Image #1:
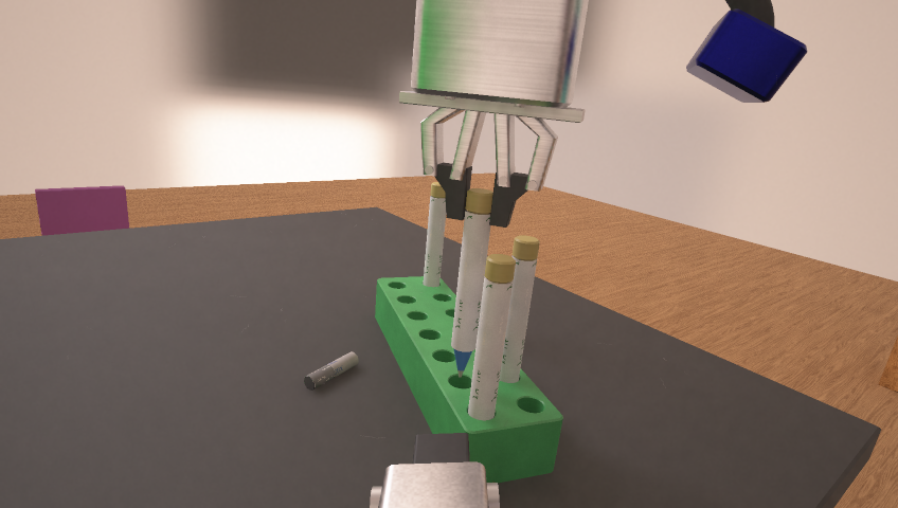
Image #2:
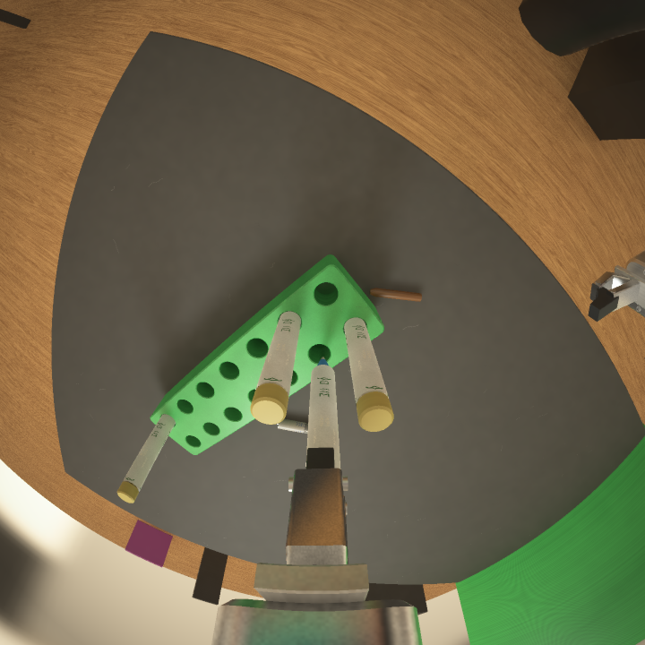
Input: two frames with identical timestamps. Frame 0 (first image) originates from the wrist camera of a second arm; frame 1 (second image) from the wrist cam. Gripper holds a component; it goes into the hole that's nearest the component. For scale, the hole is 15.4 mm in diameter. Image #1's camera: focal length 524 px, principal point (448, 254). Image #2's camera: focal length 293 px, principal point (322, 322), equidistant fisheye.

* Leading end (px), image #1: (460, 376)
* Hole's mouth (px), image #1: (461, 381)
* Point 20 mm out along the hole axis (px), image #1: (464, 351)
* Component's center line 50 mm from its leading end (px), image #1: (468, 299)
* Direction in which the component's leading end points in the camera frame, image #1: [-0.09, 0.95, 0.31]
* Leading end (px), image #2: (322, 357)
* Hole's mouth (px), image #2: (319, 354)
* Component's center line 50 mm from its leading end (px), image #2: (323, 404)
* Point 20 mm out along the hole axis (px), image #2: (319, 369)
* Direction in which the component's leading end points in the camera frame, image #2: [0.00, -0.40, 0.92]
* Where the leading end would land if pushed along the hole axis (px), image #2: (322, 354)
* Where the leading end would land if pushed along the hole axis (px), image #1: (459, 382)

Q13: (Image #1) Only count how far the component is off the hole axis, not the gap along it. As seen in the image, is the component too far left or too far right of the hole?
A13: Too far left

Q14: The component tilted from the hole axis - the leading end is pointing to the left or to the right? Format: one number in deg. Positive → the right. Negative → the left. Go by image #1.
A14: 0.0

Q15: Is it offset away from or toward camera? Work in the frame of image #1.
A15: Toward

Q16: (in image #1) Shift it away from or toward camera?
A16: Away

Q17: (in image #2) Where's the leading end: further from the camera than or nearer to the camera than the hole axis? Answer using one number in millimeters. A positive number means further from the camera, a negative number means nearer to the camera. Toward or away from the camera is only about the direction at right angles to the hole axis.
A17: 0.4

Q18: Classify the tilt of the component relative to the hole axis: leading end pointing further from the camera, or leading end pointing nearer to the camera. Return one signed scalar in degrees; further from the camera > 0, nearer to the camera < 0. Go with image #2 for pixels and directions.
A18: 0.0
